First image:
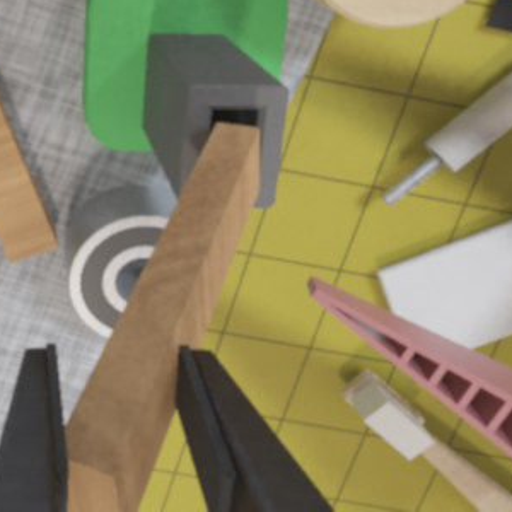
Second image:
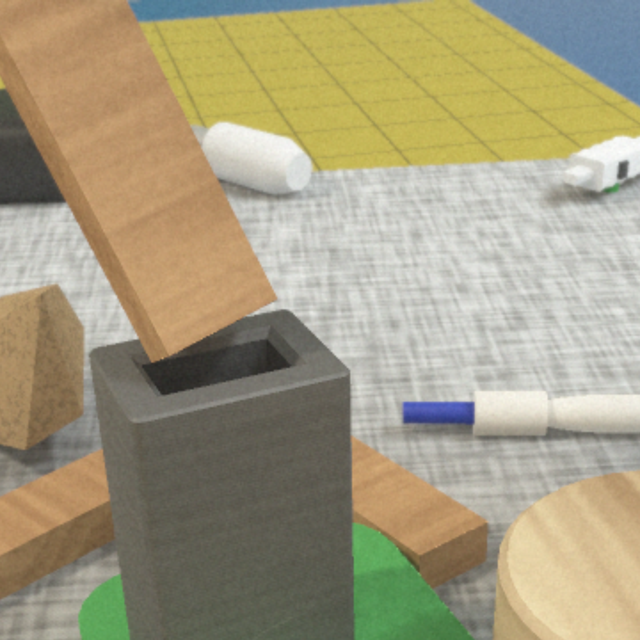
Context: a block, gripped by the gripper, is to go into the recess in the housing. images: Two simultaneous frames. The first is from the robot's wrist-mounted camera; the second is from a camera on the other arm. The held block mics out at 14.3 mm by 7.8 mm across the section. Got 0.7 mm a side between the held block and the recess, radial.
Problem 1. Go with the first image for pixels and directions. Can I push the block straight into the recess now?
No. Tilt the block's tail end 28.0° right and 15.2° up in the image, pivoting on its leading end. Twist it 6.7° clockwise, as seen from its tail end. Then push it straight in.
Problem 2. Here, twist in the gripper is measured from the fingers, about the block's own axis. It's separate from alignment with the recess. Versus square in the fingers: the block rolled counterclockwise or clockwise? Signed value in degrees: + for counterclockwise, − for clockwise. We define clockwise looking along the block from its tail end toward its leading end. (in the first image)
+11.0
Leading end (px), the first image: [238, 156]
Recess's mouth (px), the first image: [233, 149]
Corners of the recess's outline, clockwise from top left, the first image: [213, 111], [260, 111], [252, 185], [206, 185]
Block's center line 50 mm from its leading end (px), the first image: [152, 354]
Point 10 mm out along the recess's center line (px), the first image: [248, 169]
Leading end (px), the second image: [214, 331]
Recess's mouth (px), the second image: [216, 359]
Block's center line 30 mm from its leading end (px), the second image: [86, 84]
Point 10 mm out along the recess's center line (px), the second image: [210, 278]
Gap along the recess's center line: 4 mm
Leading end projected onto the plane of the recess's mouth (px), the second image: [216, 359]
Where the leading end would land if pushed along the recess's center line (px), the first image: [233, 149]
